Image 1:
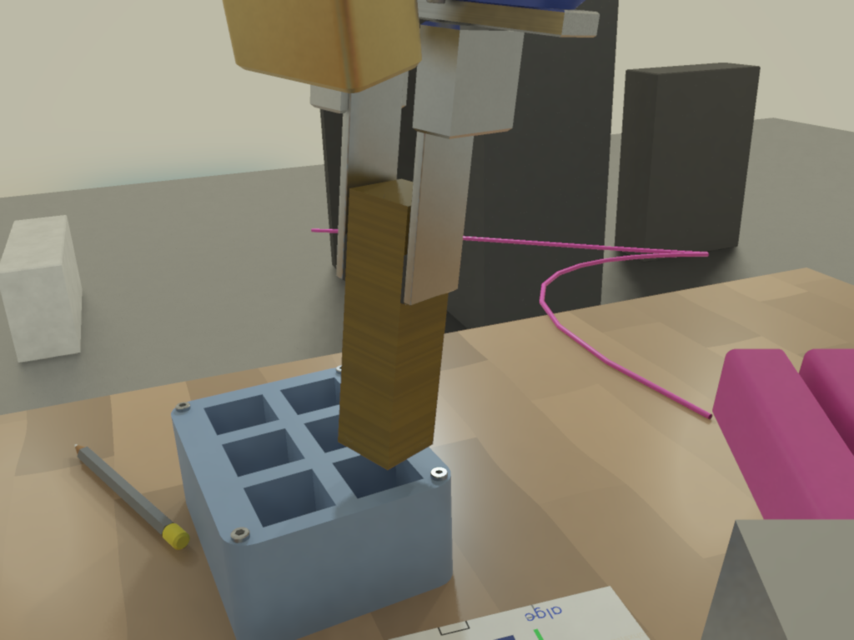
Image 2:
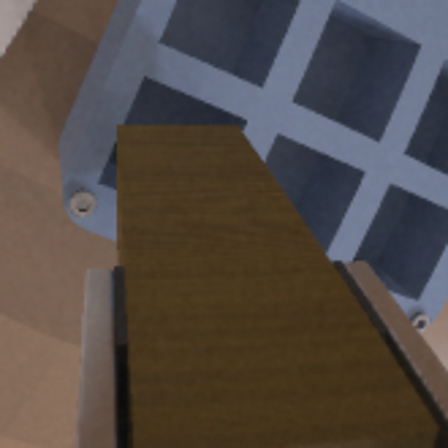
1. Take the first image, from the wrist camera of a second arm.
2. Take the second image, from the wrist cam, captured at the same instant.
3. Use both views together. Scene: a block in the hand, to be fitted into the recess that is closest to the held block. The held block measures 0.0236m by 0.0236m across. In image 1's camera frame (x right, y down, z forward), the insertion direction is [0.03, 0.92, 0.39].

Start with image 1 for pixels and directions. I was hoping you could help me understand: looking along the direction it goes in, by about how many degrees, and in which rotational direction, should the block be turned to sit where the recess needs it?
24° clockwise
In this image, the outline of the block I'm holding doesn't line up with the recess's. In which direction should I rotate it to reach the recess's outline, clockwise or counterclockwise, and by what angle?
Clockwise, 24°.
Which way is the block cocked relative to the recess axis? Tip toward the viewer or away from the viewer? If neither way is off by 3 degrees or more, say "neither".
neither
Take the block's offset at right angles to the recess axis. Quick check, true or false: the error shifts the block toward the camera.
False
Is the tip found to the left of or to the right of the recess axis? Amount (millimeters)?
right, 4 mm
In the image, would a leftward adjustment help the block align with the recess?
Yes
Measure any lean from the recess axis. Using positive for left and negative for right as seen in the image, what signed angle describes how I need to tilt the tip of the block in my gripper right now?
-6°
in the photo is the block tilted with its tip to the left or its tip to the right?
left
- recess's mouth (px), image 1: (377, 470)
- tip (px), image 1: (385, 443)
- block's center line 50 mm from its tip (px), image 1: (395, 311)
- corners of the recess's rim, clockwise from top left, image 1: (331, 463), (394, 445), (424, 478), (357, 498)
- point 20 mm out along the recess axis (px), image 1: (374, 420)
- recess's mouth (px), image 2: (173, 151)
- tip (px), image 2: (176, 181)
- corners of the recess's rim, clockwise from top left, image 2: (144, 75), (248, 120), (200, 222), (97, 183)
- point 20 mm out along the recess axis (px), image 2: (193, 177)
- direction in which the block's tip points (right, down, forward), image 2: [-0.01, -0.26, 0.97]
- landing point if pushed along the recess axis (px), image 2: (167, 169)
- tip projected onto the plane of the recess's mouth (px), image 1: (387, 467)
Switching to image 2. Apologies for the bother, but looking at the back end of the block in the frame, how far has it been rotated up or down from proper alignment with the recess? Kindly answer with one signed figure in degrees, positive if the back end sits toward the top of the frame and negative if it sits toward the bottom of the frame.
-4°
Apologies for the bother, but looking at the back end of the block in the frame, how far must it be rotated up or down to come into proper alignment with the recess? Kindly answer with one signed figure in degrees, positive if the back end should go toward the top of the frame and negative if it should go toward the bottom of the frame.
+4°
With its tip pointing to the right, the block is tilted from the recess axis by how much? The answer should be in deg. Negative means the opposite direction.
5
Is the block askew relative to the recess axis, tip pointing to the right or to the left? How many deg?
right, 5 degrees
